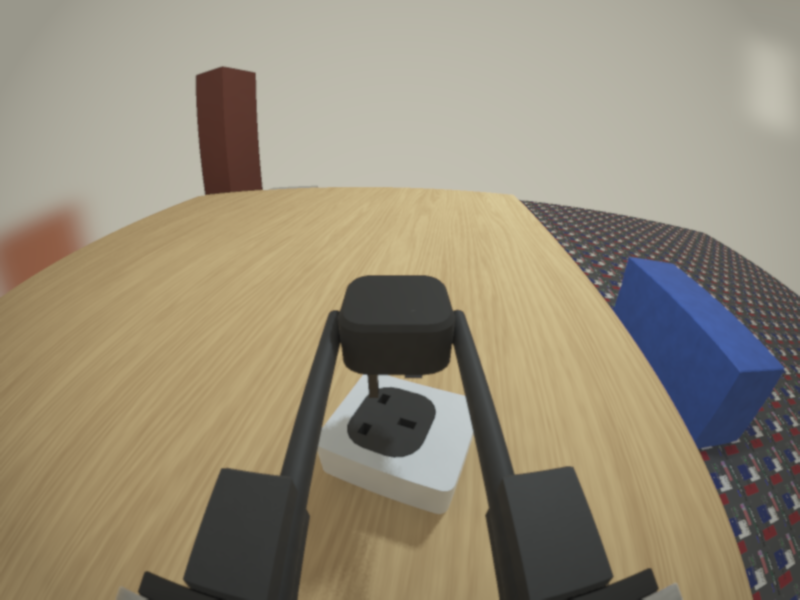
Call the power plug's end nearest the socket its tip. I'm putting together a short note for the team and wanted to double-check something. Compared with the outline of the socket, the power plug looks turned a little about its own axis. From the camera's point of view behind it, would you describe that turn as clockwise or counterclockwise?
Counterclockwise

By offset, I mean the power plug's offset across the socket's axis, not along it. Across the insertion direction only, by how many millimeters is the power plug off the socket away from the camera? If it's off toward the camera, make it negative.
+4.1 mm

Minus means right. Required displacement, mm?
2.1 mm

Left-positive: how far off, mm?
-2.1 mm

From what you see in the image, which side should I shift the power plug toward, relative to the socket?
The left
